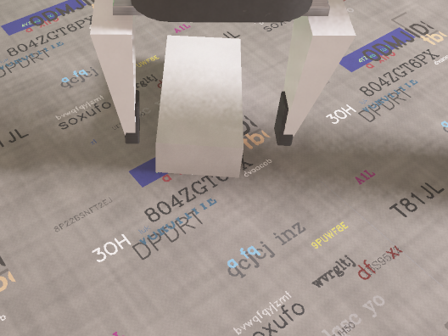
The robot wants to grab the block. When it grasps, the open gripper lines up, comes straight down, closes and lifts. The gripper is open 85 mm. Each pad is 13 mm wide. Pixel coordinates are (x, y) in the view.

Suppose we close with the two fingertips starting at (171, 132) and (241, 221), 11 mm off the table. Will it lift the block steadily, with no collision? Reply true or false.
false
